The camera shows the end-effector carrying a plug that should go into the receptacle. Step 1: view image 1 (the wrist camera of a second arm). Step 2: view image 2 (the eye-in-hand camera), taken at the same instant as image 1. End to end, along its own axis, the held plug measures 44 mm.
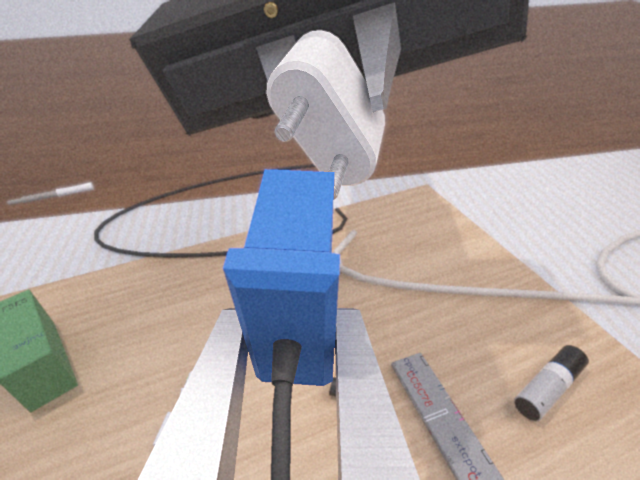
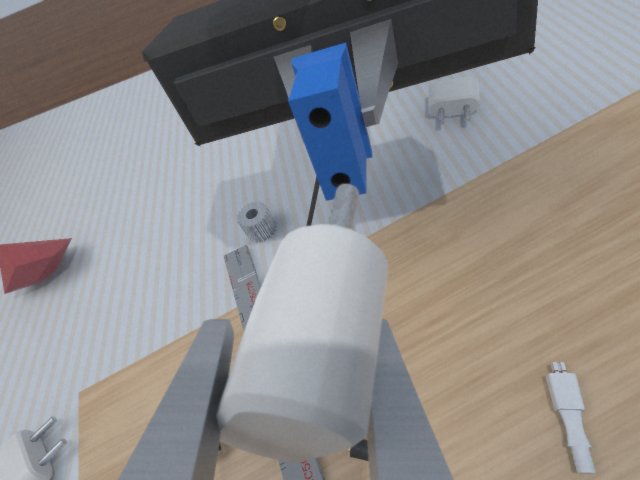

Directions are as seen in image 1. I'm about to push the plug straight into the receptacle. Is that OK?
No. Tilt the plug's rear end 9° to the left and 2° toward the viewer, pivoting on its tip. Turn it 37° anticlockwise, as seen from its rear end. Shift the plug 1.1 mm to the right and 1.7 mm toward the viewer. Then guide it straight in.

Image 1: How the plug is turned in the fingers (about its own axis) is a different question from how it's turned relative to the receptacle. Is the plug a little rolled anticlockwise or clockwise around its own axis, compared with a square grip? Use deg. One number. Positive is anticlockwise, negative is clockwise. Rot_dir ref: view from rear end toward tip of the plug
-19

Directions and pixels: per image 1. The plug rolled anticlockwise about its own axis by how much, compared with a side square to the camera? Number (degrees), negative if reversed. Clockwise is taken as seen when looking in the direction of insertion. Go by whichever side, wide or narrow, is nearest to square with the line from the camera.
+33
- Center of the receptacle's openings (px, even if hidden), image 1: [302, 233]
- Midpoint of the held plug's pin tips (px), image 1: [307, 166]
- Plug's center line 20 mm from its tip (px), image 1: [325, 126]
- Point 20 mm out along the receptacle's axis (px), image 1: [311, 170]
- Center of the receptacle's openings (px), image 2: [330, 151]
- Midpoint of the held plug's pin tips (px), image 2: [331, 218]
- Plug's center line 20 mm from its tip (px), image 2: [310, 299]
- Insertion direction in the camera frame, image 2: [0.08, -0.72, 0.69]
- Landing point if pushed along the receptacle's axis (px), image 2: [337, 155]
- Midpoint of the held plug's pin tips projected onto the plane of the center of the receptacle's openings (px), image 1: [296, 238]

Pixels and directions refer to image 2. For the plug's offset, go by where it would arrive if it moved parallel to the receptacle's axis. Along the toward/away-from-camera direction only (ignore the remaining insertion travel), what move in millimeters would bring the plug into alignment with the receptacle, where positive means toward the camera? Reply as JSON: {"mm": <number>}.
{"mm": 1.0}

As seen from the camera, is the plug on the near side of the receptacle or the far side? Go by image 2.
far

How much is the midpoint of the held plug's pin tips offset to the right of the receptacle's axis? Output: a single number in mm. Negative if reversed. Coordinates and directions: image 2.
+1.7

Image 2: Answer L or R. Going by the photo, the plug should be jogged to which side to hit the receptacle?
L
